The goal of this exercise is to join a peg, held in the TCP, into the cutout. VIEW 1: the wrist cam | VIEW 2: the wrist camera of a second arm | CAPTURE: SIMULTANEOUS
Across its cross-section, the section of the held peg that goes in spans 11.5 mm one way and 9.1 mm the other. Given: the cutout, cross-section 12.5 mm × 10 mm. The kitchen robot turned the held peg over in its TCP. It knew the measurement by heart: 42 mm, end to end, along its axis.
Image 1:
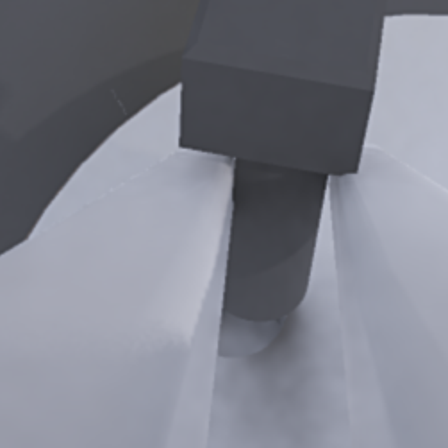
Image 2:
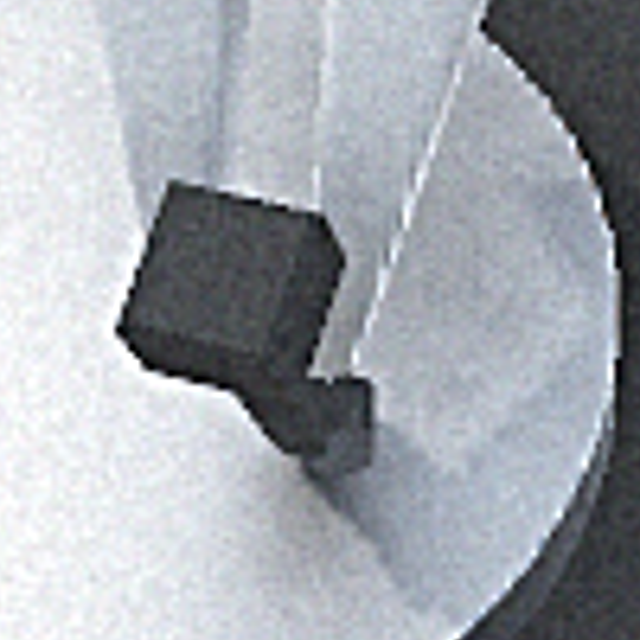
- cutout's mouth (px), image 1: (233, 305)
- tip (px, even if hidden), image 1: (257, 278)
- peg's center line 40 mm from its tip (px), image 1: (291, 21)
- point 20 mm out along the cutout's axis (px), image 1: (227, 225)
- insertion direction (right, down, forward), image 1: [-0.01, 0.60, 0.80]
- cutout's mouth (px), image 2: (340, 423)
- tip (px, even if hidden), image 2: (310, 409)
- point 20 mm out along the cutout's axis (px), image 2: (324, 338)
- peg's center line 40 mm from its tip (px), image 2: (222, 278)
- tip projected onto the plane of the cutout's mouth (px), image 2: (314, 429)
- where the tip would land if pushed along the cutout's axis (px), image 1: (258, 296)
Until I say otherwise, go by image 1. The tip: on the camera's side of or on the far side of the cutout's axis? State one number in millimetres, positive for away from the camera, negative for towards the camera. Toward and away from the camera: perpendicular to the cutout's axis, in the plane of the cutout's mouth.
0.9
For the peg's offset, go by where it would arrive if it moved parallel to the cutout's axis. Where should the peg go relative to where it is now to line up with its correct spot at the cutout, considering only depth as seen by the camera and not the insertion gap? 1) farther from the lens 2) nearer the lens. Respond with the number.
2
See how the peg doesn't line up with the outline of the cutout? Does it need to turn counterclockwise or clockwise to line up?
counterclockwise
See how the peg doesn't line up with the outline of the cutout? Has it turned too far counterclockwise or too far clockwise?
clockwise
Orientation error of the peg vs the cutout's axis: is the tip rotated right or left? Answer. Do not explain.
left
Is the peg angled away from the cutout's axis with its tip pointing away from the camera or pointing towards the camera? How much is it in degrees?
towards, 9°
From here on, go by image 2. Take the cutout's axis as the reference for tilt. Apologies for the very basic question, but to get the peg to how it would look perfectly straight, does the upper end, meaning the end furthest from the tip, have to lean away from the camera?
Yes
